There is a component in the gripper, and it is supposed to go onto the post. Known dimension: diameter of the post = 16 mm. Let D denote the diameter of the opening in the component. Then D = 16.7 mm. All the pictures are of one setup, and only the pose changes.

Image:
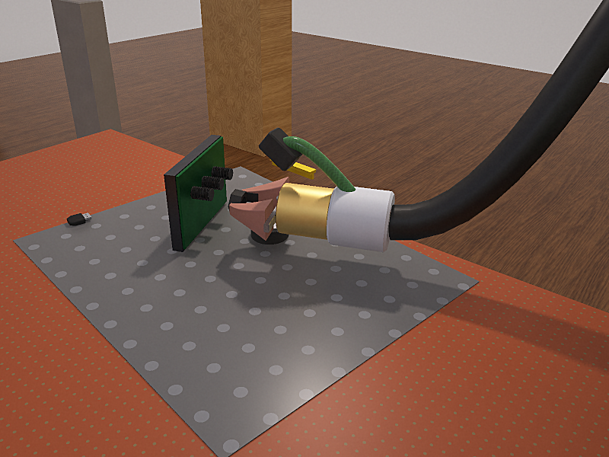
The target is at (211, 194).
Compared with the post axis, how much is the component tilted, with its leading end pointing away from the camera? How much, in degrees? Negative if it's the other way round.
-3
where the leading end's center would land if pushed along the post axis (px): (209, 198)
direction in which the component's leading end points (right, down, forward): [-0.96, -0.22, 0.16]

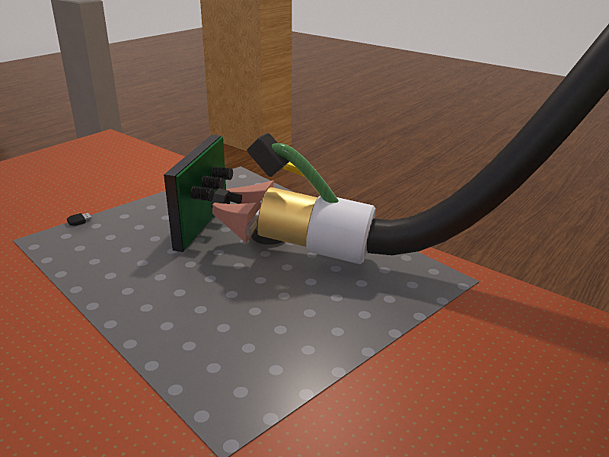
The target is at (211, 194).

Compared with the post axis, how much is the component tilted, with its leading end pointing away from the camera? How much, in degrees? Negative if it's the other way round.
-2
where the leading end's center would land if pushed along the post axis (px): (210, 199)
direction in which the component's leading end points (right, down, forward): [-0.96, -0.22, 0.17]

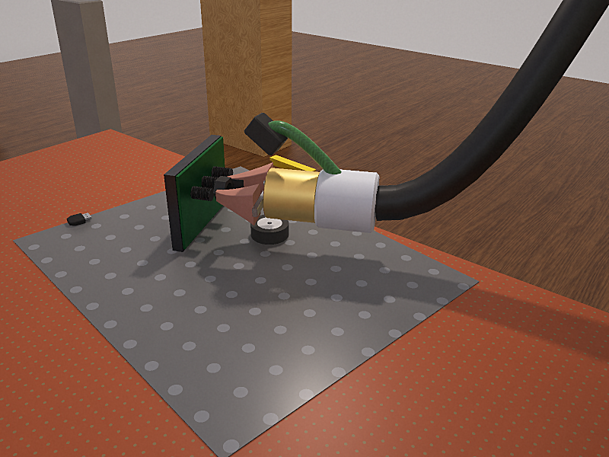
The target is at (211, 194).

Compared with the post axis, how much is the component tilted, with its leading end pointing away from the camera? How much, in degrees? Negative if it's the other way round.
3
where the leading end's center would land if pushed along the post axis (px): (210, 187)
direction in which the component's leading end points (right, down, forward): [-0.95, -0.17, 0.26]

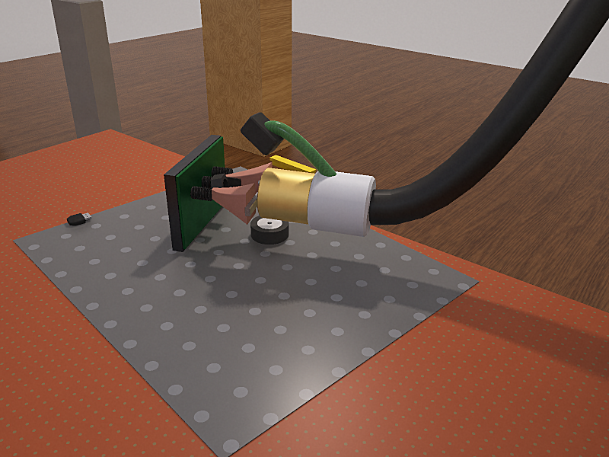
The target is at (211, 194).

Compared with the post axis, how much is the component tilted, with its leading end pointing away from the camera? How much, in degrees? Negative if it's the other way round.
0
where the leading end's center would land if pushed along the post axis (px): (211, 186)
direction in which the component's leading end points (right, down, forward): [-0.97, 0.13, 0.22]

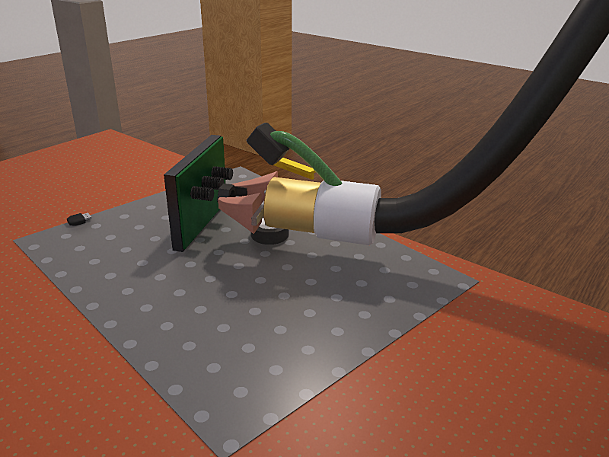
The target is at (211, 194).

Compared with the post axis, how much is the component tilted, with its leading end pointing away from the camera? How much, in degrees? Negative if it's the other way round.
0
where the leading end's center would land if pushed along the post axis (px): (212, 194)
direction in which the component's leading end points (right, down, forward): [-0.97, -0.14, 0.22]

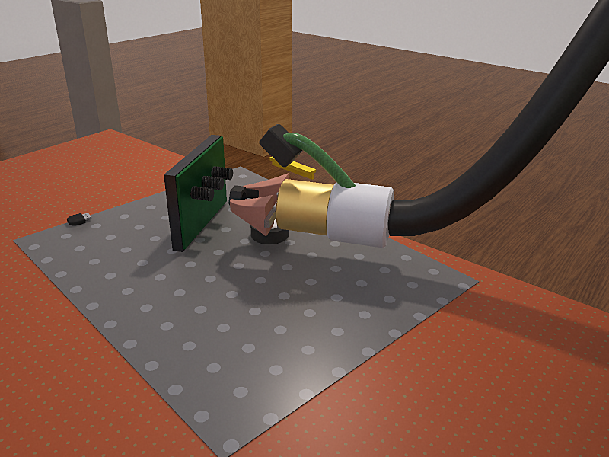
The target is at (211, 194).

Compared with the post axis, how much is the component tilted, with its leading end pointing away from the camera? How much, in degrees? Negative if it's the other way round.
0
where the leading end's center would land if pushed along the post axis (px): (211, 194)
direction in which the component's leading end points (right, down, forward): [-0.97, -0.14, 0.22]

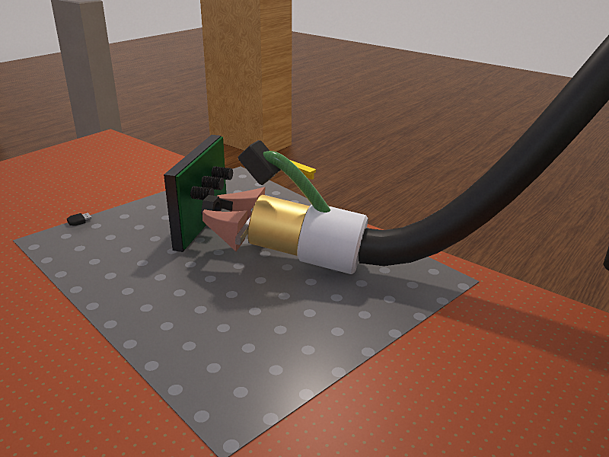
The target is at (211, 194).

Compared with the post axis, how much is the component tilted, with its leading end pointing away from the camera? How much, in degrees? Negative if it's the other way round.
1
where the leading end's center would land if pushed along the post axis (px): (205, 207)
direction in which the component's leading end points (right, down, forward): [-0.96, -0.15, 0.24]

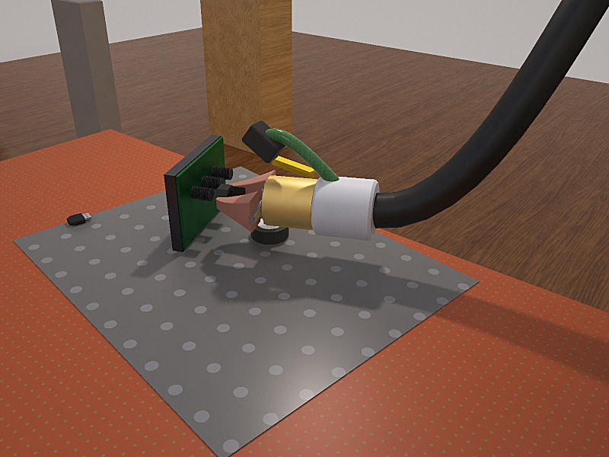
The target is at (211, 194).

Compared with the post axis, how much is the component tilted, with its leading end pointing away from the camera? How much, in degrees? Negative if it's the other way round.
0
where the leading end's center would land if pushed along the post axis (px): (211, 194)
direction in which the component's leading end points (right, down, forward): [-0.97, -0.14, 0.21]
